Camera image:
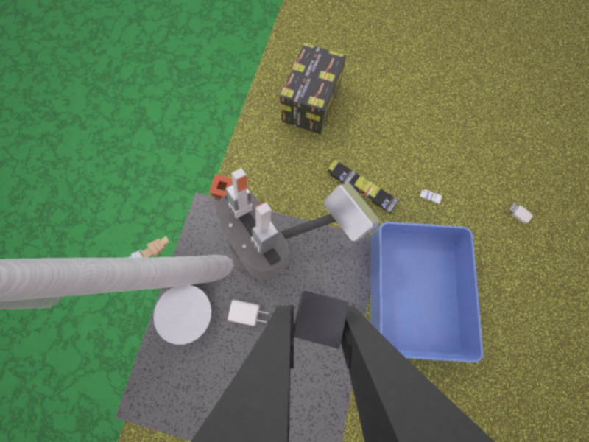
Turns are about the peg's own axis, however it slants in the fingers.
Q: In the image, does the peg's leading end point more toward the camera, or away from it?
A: Away

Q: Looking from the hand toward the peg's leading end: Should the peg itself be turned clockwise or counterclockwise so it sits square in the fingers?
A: Counterclockwise

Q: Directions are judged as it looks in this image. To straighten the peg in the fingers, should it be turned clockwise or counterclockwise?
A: Counterclockwise
